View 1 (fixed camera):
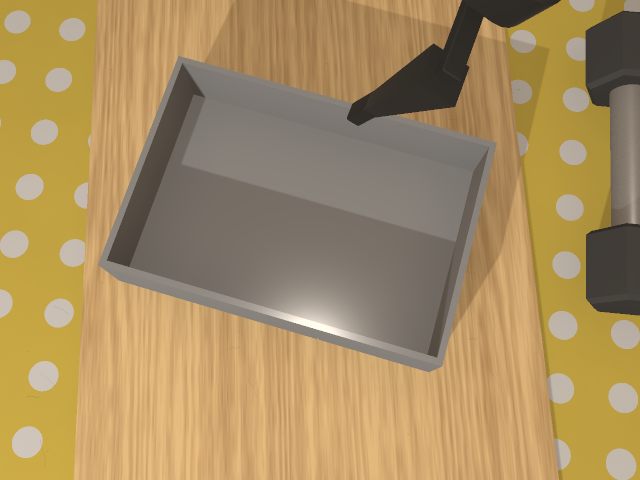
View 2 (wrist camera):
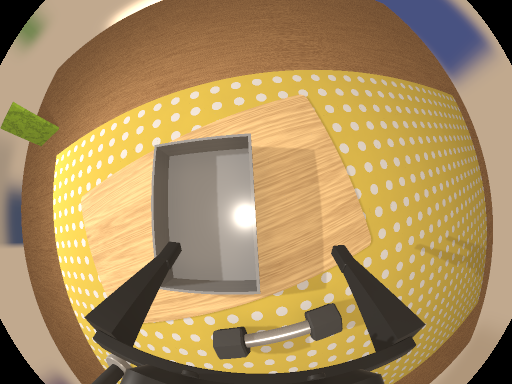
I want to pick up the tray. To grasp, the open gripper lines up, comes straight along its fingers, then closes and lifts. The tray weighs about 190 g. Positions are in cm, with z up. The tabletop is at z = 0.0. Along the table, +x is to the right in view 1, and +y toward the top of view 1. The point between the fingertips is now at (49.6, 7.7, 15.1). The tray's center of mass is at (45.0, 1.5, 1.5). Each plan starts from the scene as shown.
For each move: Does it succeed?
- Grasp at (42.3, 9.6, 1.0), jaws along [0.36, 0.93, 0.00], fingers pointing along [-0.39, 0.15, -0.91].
Yes.
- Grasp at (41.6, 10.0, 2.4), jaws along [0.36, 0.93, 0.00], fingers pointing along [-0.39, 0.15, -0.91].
Yes.
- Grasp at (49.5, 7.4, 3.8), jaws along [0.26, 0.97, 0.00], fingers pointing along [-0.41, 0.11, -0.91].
Yes.
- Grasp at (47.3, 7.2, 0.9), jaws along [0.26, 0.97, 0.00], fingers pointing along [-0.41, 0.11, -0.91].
Yes.
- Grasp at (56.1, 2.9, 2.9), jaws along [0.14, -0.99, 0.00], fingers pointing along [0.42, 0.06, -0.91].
No.
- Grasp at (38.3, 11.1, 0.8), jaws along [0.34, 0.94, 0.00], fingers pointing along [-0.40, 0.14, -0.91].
Yes.
